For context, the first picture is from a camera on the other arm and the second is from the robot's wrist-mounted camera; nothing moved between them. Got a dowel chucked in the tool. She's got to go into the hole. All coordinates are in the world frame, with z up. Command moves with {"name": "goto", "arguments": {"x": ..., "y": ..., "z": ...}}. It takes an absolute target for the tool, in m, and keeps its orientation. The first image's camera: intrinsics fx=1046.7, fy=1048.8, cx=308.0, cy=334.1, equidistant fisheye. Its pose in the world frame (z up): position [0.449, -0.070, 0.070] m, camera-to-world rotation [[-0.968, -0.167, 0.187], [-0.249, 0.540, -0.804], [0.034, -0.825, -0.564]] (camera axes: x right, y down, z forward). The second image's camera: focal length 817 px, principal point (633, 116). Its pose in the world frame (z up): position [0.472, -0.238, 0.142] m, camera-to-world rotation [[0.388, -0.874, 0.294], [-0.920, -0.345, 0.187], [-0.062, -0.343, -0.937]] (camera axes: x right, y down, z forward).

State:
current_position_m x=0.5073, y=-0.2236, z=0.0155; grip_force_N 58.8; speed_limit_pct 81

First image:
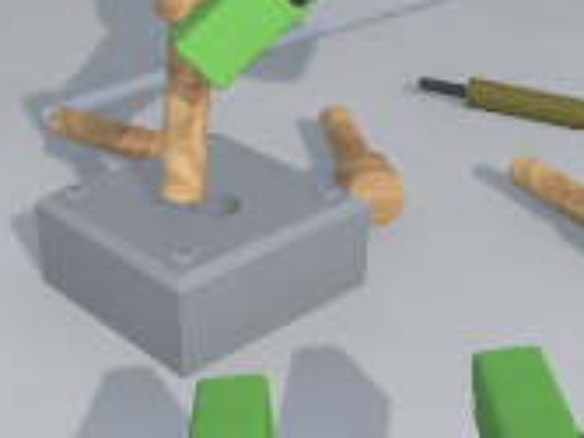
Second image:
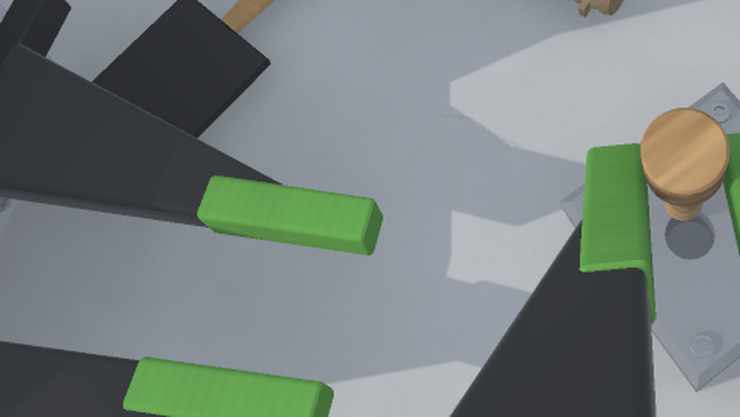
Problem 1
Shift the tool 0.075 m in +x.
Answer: {"name": "goto", "arguments": {"x": 0.5823, "y": -0.2236, "z": 0.0155}}

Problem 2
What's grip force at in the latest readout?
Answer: 58.8 N
